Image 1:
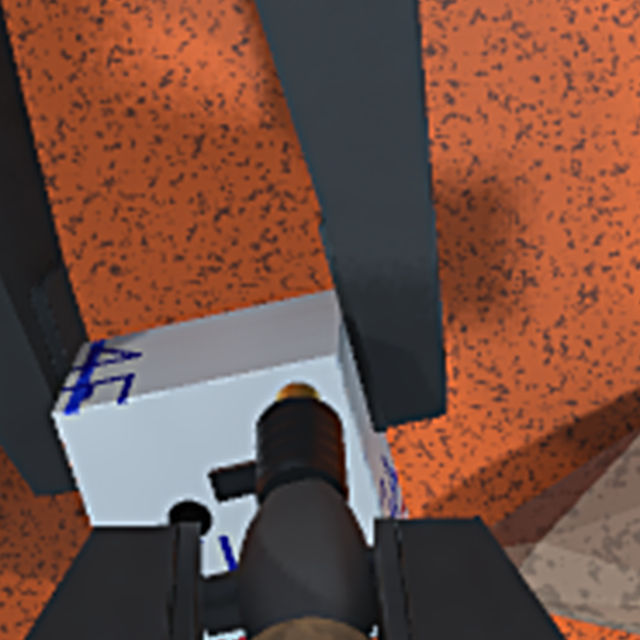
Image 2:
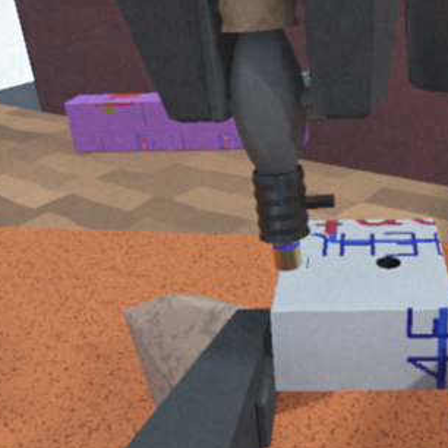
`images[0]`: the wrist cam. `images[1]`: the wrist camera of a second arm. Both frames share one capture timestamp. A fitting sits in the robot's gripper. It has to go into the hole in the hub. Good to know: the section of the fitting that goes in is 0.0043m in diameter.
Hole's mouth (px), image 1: (190, 519)
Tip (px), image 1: (298, 400)
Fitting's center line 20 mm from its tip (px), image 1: (303, 534)
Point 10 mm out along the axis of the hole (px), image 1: (176, 577)
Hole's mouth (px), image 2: (388, 262)
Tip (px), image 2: (288, 265)
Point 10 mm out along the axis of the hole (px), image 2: (388, 212)
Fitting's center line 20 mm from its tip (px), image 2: (274, 141)
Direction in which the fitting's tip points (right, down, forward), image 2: [0.08, 0.96, 0.26]
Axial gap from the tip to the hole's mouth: 8.2 mm
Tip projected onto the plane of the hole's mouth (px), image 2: (291, 310)
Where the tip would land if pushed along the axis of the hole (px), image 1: (303, 360)

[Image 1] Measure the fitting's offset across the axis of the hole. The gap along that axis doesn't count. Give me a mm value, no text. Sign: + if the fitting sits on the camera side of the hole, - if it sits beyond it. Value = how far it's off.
20.5

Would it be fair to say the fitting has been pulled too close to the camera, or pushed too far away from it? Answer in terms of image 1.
pulled

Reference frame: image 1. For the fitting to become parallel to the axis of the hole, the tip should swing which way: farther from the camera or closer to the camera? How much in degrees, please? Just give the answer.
2.8 deg farther

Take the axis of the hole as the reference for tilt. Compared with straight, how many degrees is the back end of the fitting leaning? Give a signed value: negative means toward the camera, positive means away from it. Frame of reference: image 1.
+2.8°

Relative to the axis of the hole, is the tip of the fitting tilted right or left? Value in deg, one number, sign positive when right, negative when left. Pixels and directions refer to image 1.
-5.7

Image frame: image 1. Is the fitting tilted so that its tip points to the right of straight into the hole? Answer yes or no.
no

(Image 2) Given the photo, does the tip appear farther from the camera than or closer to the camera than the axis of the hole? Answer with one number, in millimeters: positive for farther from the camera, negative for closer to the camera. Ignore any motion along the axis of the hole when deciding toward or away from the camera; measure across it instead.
-14.5

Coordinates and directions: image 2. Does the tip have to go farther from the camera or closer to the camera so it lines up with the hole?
Farther
